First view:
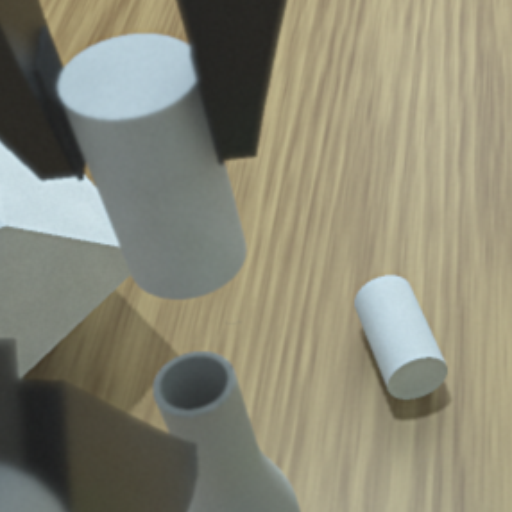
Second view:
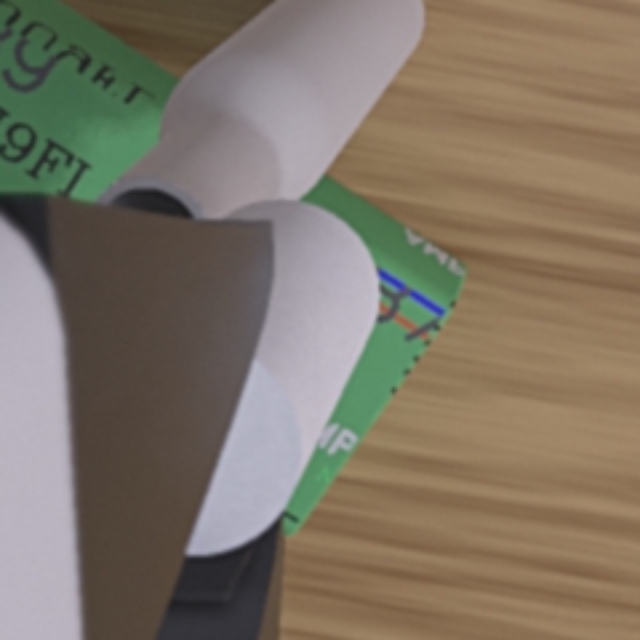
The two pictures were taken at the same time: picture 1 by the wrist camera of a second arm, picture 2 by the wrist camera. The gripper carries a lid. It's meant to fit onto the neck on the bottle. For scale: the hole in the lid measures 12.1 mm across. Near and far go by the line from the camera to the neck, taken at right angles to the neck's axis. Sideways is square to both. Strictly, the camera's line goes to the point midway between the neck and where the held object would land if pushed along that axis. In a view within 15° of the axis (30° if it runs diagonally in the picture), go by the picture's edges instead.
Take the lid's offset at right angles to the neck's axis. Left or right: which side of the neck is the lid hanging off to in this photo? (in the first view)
right
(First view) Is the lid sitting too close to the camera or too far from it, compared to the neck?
Too far
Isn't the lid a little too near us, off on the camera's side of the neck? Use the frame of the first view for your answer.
No
